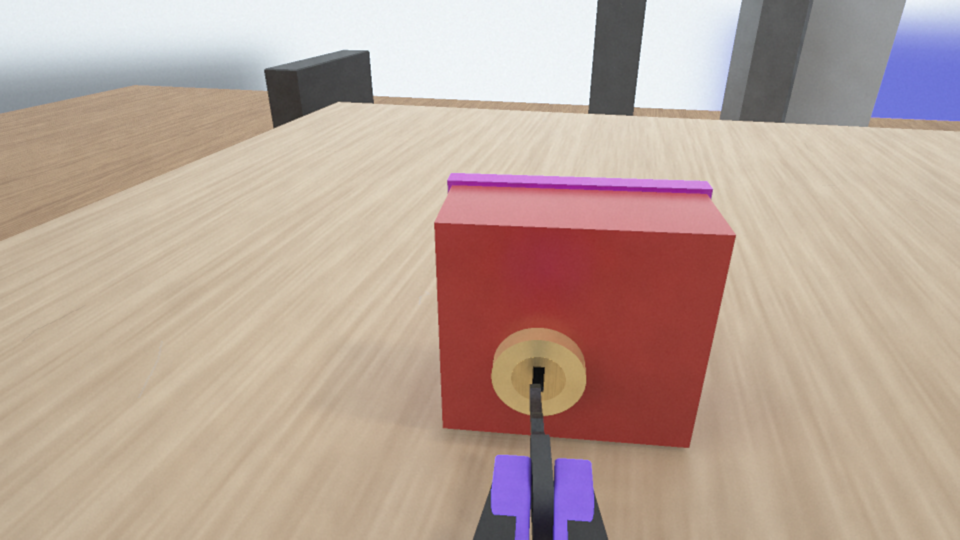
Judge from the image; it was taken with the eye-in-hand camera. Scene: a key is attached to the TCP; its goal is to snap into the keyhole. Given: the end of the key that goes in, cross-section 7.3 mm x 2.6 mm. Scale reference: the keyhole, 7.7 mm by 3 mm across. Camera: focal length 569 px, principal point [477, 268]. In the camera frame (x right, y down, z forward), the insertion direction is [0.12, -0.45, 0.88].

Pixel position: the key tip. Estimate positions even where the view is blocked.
[534, 387]
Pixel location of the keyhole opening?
[538, 379]
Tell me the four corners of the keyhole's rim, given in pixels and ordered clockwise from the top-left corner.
[532, 366], [545, 366], [543, 392], [531, 391]
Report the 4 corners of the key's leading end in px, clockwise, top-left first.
[529, 384], [540, 384], [540, 391], [529, 391]
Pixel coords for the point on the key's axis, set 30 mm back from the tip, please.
[540, 488]
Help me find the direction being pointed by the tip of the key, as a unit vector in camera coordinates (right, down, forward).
[0.05, -0.45, 0.89]
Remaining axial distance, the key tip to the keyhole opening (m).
0.004 m
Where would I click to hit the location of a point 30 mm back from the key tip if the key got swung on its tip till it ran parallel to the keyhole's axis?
[530, 487]
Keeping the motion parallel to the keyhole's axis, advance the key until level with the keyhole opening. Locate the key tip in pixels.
[535, 377]
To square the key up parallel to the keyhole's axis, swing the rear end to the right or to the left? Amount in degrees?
left, 4 degrees
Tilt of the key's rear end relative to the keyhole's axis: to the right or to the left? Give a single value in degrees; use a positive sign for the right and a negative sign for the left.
4
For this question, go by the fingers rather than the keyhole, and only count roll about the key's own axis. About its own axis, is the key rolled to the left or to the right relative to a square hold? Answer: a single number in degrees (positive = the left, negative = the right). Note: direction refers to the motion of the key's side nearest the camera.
0
